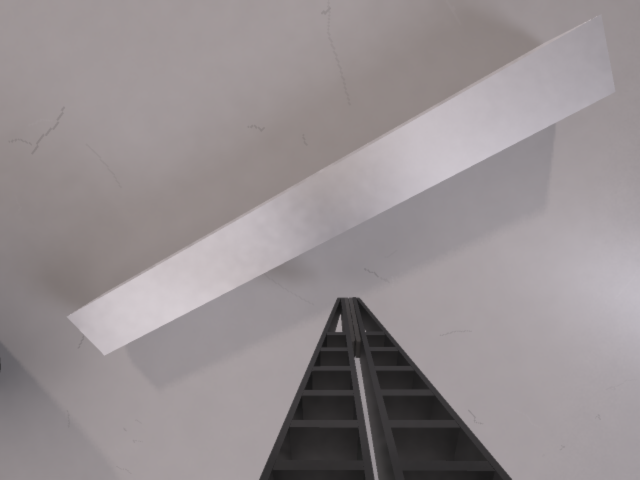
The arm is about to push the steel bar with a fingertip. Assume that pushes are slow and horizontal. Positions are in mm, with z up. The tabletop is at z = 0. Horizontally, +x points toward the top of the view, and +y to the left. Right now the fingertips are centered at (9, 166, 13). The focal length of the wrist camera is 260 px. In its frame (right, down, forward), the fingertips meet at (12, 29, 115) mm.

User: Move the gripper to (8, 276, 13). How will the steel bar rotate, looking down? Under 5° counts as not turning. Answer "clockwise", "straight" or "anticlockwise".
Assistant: clockwise

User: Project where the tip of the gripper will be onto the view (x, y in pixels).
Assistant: (103, 303)

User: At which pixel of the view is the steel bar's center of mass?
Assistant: (302, 214)

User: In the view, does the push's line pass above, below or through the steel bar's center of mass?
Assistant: Below it

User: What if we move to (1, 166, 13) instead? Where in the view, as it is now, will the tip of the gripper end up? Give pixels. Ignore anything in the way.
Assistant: (347, 319)

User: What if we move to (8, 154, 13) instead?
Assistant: (376, 305)

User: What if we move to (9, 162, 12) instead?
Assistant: (356, 303)
